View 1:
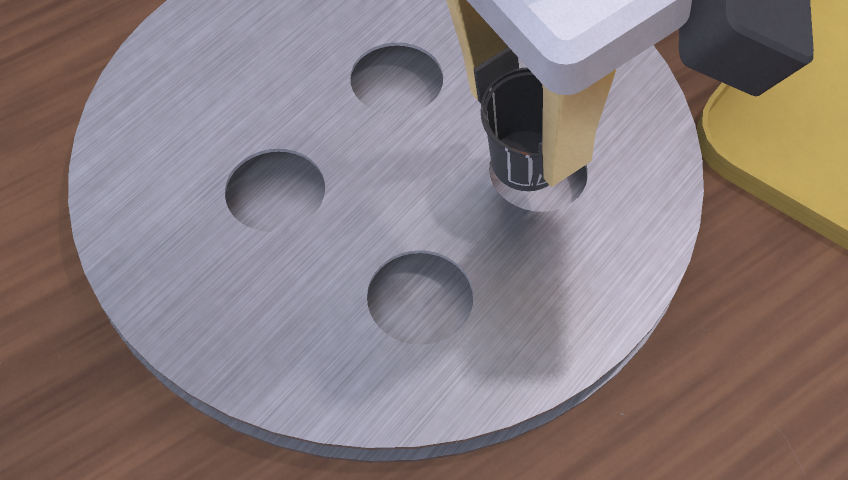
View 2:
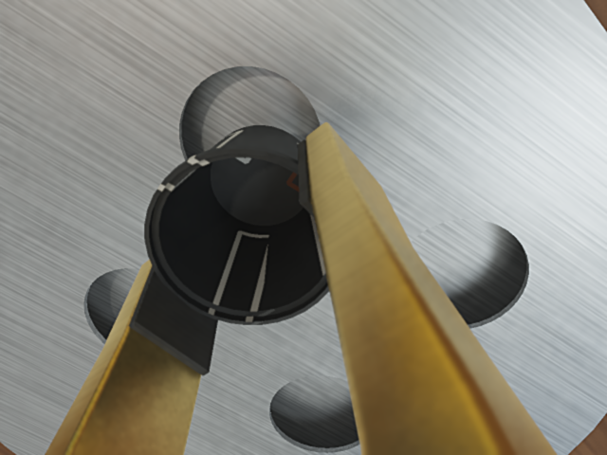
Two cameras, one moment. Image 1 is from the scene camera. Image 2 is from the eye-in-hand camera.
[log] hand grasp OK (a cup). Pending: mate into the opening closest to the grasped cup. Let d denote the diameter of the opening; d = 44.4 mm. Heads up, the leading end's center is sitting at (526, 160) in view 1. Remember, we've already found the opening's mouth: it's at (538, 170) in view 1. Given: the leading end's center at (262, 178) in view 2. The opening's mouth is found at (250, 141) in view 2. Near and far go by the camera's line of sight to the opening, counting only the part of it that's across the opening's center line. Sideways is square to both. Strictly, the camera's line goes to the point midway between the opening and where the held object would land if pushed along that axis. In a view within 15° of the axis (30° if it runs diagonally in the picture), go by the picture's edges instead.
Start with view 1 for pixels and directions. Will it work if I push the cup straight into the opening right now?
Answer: Not yet. Tilt the cup's rear end 4.2° to the far side, pivoting on its leading end. Move the cup 5.8 mm right and 6.5 mm to the far side. Then slide it straight in.
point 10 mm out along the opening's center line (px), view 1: (540, 157)
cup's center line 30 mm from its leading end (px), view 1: (532, 121)
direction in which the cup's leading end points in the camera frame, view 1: [0.02, 0.45, 0.89]
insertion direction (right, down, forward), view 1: [-0.01, 0.51, 0.86]
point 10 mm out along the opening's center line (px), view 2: (243, 151)
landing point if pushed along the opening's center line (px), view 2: (269, 162)
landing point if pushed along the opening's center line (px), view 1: (523, 179)

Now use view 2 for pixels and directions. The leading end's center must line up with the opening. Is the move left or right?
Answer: left

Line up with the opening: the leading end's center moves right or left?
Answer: left
